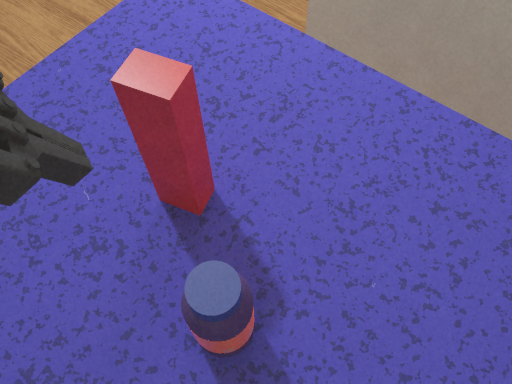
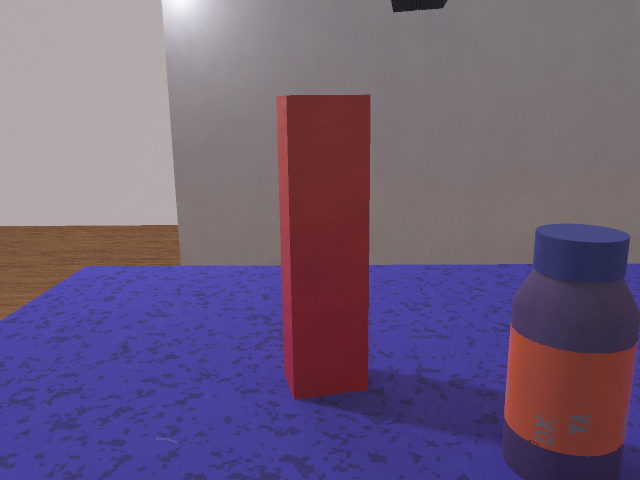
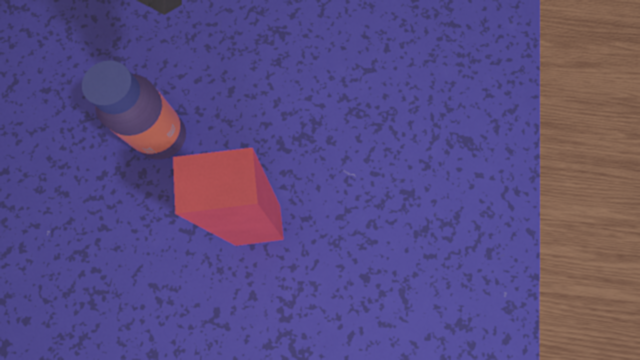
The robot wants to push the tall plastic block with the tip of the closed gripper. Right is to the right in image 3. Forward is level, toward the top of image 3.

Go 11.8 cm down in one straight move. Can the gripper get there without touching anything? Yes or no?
Yes
